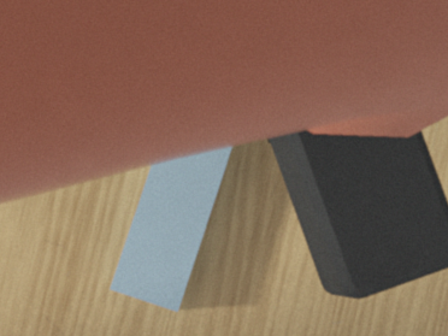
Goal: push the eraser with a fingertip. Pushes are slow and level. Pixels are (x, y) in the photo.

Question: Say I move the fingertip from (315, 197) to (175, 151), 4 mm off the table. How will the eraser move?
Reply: It slides, and turns counterclockwise by about 35° (seen from above).

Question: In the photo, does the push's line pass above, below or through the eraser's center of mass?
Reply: Above it

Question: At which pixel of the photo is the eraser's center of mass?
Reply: (171, 216)
